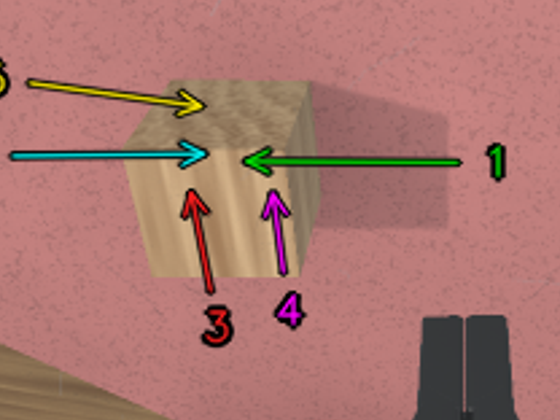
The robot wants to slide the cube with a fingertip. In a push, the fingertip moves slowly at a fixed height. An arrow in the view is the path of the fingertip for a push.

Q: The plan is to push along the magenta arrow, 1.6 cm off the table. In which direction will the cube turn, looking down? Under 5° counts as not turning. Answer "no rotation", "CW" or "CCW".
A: CCW
